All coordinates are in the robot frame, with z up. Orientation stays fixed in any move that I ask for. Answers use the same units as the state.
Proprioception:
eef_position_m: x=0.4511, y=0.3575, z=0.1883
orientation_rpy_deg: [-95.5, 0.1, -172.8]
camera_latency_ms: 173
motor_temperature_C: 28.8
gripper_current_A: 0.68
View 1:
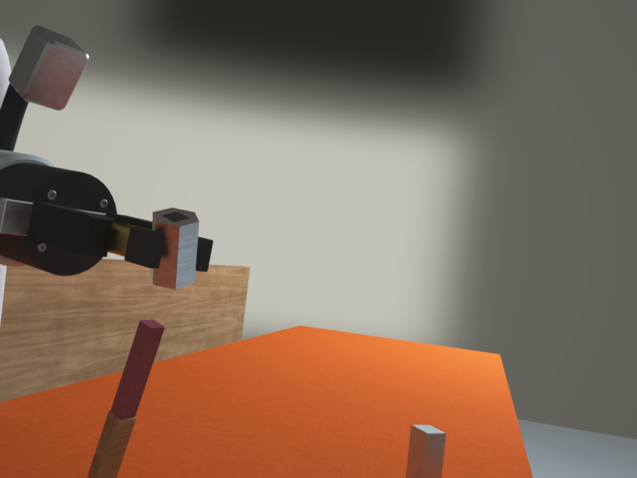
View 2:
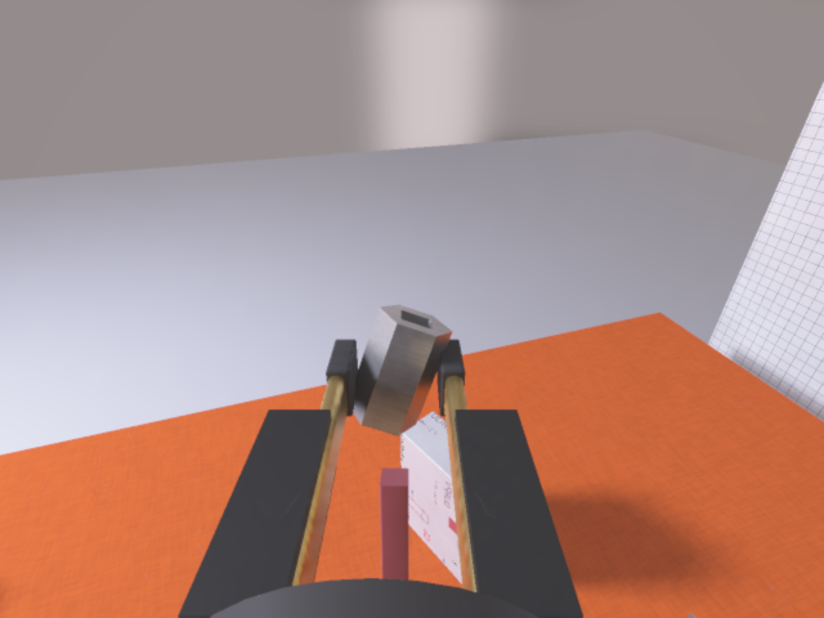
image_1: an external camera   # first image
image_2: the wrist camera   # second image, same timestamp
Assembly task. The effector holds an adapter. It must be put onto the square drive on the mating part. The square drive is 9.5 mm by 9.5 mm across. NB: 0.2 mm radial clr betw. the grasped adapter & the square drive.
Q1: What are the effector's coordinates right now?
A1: x=0.4511, y=0.3575, z=0.1883
